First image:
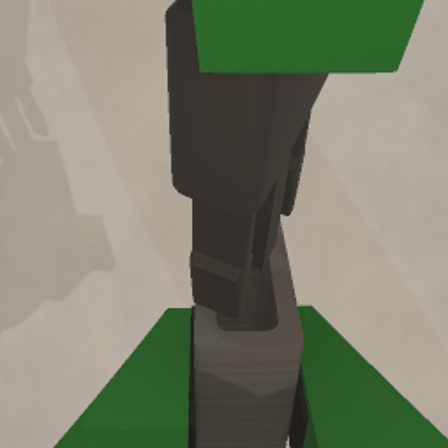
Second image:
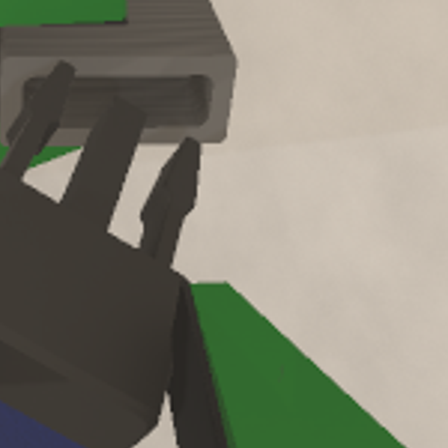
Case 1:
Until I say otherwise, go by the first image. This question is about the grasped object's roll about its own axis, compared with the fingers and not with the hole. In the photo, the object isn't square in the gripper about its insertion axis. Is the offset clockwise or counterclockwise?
Clockwise
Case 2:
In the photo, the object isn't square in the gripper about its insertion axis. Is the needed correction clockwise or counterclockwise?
Counterclockwise
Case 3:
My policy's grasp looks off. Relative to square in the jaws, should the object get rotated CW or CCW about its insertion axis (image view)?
CCW
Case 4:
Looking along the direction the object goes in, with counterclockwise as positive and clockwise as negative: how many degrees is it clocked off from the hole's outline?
-26°
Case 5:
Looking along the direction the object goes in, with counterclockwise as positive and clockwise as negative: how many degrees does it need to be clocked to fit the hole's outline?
26°
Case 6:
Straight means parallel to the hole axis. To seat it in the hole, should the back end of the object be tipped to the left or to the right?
left
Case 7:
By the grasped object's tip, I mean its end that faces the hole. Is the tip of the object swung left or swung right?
It's swung left.
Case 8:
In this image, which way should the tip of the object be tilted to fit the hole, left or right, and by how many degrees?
Right, 2 degrees
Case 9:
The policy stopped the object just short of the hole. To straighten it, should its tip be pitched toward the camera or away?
Its tip should be pitched toward the camera.
